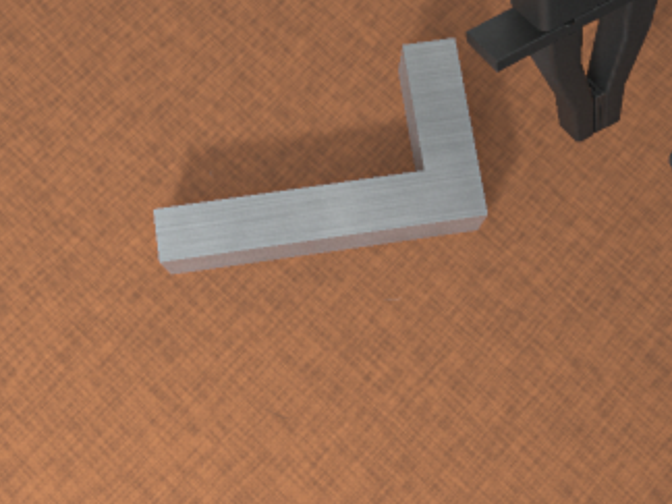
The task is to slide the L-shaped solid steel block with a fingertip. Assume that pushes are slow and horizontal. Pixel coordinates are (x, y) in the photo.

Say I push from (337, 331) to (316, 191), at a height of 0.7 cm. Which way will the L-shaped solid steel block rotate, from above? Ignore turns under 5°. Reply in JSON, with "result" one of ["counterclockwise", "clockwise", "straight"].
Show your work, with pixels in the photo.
In the photo, it goes mostly up.
The center of mass is at (355, 188).
The push's line passes left of the center of mass.
Pushing up, left of the center of mass, turns it clockwise.
Answer: {"result": "clockwise"}
